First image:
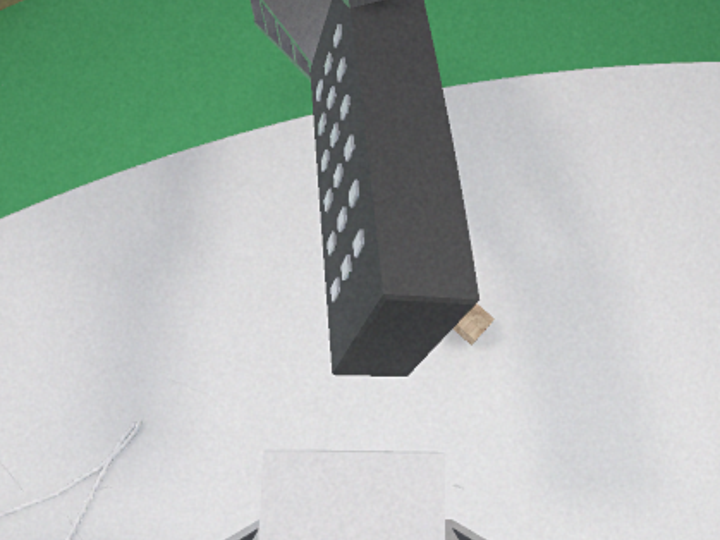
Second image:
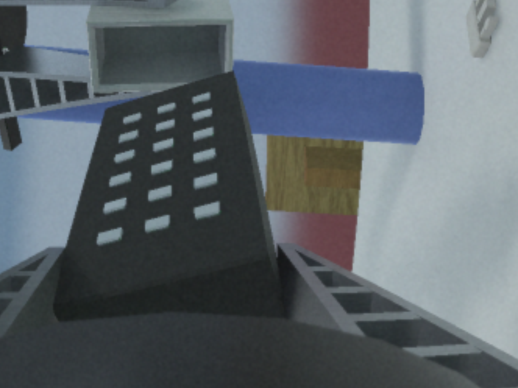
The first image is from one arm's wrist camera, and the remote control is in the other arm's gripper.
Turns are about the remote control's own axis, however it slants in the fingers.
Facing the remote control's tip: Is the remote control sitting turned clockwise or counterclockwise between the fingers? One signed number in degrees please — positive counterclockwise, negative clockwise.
-17
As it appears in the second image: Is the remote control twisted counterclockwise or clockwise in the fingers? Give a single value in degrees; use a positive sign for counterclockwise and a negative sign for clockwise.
17
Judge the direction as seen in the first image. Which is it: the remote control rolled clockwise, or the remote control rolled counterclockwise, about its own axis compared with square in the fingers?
Clockwise
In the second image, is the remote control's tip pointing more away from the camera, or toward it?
Away
